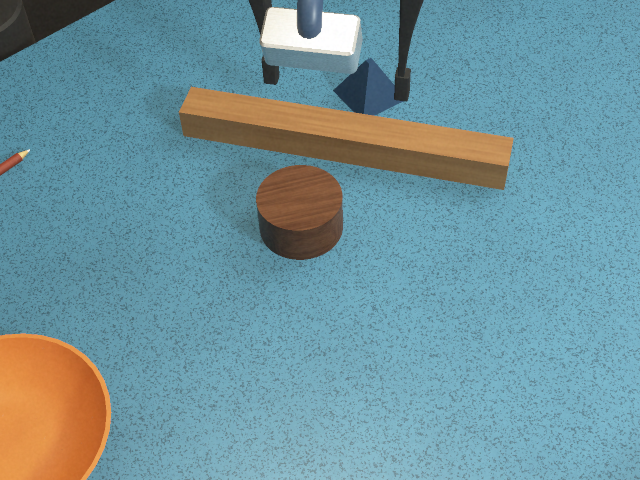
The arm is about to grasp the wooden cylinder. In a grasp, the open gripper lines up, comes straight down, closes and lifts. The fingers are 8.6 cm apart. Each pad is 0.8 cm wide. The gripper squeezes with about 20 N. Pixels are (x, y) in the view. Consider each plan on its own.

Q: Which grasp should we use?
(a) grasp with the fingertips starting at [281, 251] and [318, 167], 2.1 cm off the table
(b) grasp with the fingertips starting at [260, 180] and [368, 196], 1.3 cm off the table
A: (a)
